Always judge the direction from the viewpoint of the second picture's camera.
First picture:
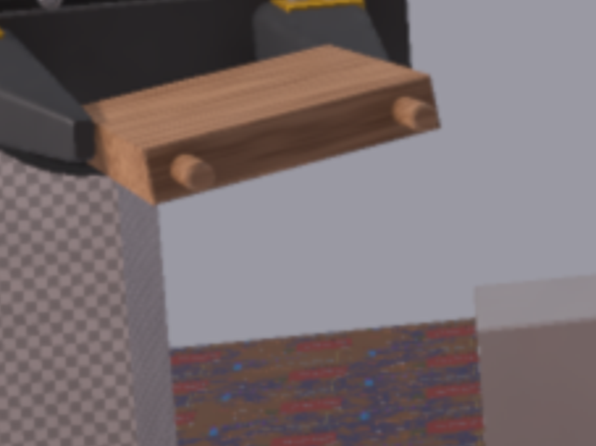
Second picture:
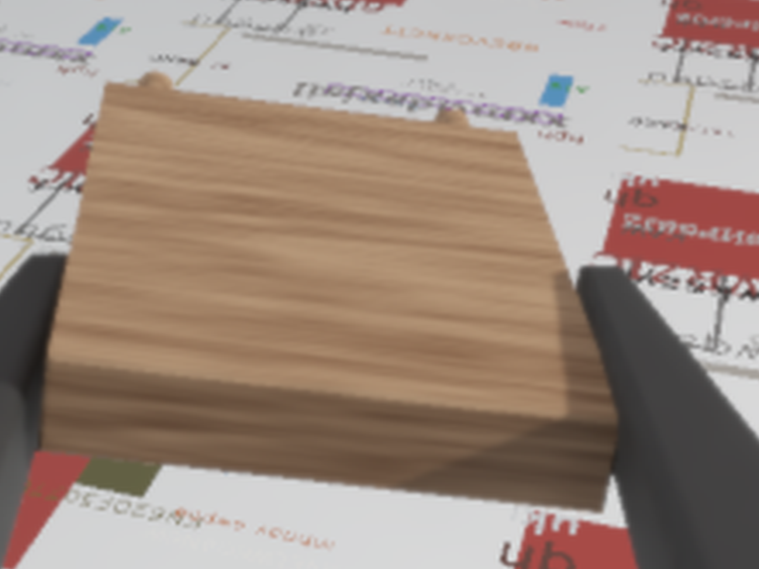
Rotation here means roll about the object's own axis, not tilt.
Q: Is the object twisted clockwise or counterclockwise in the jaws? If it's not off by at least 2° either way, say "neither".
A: clockwise
